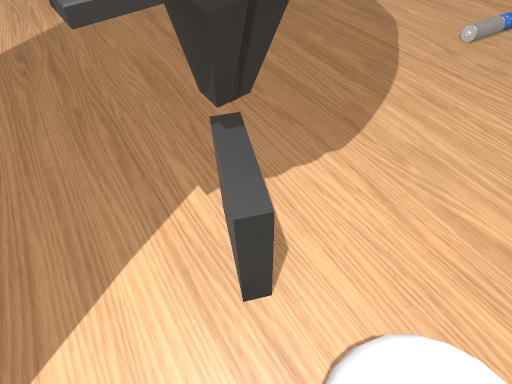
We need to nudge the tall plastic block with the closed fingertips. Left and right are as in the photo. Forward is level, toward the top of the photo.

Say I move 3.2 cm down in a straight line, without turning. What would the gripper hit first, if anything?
The tall plastic block
